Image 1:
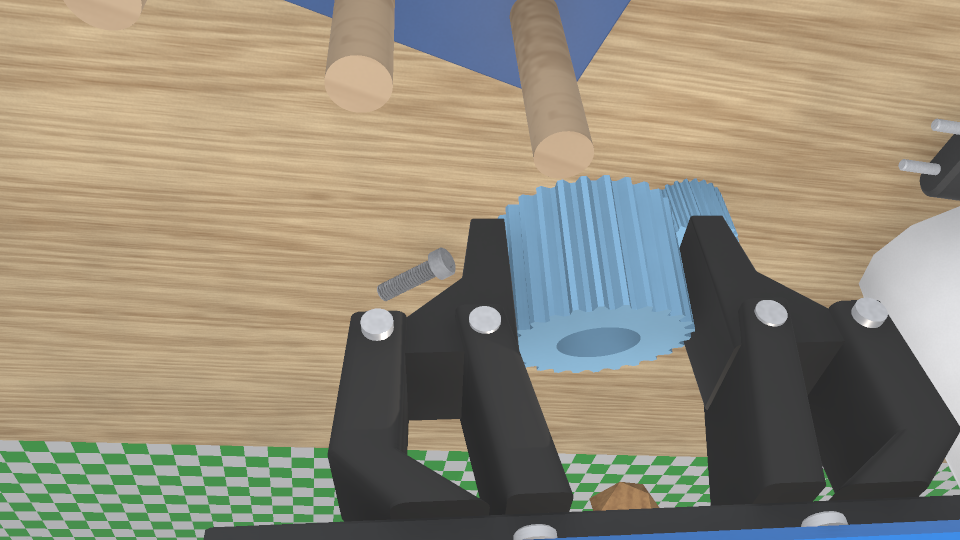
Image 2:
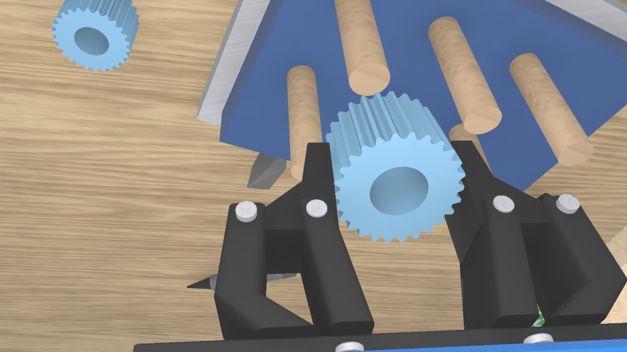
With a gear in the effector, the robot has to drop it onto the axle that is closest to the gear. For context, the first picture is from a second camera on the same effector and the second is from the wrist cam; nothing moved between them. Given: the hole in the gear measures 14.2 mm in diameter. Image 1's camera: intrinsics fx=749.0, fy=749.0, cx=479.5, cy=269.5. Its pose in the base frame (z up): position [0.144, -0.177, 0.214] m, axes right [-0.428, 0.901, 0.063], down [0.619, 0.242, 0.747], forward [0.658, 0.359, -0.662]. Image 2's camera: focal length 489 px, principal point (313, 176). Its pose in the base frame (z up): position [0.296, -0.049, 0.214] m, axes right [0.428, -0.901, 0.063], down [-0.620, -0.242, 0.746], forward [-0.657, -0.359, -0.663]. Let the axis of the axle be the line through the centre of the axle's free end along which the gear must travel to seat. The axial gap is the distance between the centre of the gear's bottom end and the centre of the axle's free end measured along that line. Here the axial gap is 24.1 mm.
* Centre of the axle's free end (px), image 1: (563, 155)
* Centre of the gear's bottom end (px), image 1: (582, 223)
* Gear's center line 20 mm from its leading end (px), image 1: (595, 325)
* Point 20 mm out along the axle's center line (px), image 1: (578, 223)
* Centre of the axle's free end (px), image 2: (369, 79)
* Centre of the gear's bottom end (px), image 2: (381, 144)
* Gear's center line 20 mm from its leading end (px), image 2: (396, 184)
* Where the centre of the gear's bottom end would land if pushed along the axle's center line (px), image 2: (369, 90)
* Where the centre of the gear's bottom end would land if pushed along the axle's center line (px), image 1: (564, 139)
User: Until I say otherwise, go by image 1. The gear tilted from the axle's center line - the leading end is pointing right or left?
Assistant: Right
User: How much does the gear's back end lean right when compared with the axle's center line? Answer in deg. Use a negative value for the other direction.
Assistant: -4.0
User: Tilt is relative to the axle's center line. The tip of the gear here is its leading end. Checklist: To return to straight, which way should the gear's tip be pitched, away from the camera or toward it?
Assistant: The tip should be pitched 15.0° away from the camera.
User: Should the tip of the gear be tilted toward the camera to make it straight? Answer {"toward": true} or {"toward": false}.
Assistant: {"toward": false}
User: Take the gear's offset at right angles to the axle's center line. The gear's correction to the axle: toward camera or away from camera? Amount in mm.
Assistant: Away from camera, 4.0 mm.
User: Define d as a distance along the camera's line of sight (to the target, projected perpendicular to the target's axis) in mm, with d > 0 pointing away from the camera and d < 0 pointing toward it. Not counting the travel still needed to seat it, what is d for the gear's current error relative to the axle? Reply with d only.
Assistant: -4.0
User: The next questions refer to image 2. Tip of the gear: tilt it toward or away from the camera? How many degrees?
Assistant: Toward, 14.9°
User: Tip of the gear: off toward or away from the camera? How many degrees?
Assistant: Away, 14.9°
